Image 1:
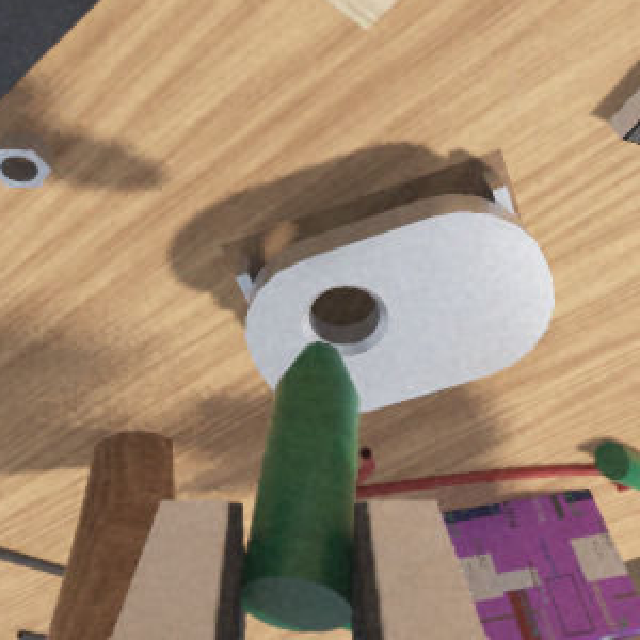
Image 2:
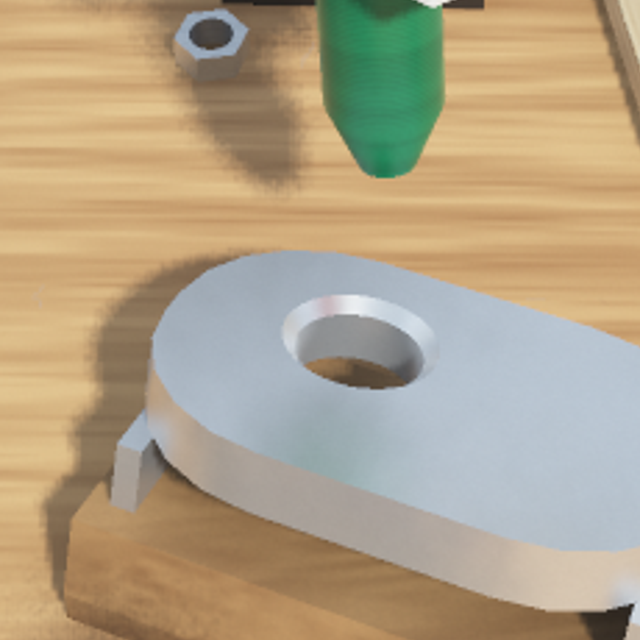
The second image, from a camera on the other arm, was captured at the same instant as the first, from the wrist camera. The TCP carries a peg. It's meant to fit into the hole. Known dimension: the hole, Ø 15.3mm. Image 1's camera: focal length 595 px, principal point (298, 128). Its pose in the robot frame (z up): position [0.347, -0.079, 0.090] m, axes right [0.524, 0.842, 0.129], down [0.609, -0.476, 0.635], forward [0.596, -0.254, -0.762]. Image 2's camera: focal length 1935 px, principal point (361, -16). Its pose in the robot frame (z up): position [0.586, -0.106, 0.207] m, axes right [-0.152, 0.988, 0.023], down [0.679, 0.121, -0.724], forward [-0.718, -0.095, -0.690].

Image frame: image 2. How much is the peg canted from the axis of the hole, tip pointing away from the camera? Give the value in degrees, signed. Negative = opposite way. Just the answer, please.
4
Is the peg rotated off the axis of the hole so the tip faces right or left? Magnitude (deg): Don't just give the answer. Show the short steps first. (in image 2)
Tip at (387, 162)
20 mm back along its center line: (379, 10)
If it were straight, that would be at (414, 8)
The difference has a component of 33.7 px left
At about 8.88 px/mm, that's 33.7 / 8.88 = 3.8 mm
Its back end leans asin(3.8 / 20) = 11° that way, so its tip points right
Answer: Right, 11°
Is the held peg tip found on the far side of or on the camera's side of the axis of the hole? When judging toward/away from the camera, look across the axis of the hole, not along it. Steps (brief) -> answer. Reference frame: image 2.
Image 2: tip at (387, 162), hole at (361, 340)
Image 1: tip at (321, 355), hole at (345, 321)
Let g be the gap along the axis, d the offset away from image 2's camera, and s the offset to the right in image 2
s ≈ -0.5 mm
In image 2 it looks 20.7 mm out along the axis: 0.83 g + 0.56 d = 20.7
In image 1 it looks 5.3 mm out along the axis: 0.63 g - 0.69 d - 0.36 s = 5.3
Solving: g = 18.5 mm, d = 9.5 mm
Answer: Far side
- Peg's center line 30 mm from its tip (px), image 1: (301, 537)
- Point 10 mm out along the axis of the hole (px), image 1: (348, 354)
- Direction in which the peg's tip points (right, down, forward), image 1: [0.12, -0.49, 0.86]
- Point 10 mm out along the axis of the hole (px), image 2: (374, 267)
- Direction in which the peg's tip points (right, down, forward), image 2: [0.05, 0.89, 0.45]
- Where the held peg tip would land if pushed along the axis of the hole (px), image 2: (364, 295)
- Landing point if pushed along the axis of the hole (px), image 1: (318, 291)
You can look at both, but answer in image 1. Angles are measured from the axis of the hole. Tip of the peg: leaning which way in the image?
Right
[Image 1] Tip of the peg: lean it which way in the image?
Left
